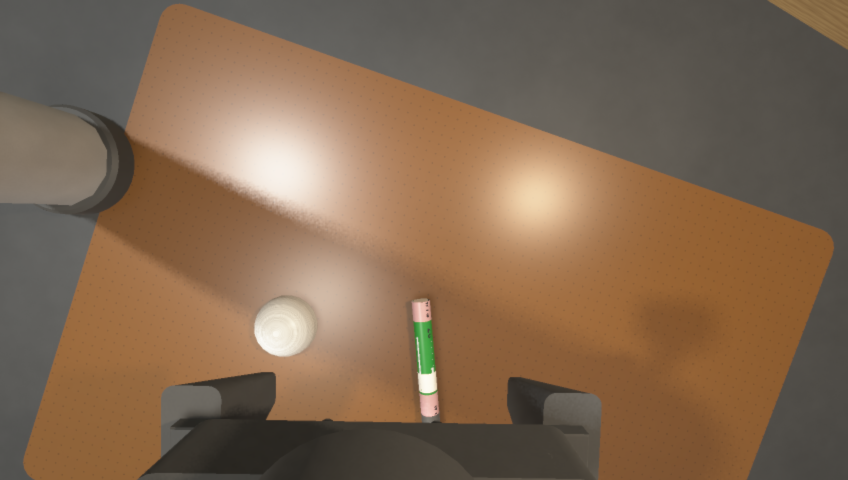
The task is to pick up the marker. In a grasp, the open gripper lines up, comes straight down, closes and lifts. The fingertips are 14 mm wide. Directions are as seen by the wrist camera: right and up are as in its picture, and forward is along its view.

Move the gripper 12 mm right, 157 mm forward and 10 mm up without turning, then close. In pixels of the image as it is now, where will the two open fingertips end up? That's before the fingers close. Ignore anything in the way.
(362, 304) and (480, 307)

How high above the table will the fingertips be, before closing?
6 mm

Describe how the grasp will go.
It's held firmly, and lifts cleanly.

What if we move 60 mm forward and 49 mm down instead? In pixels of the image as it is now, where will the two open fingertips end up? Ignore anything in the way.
(315, 428) and (485, 431)

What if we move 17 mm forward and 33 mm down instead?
(289, 439) and (499, 442)
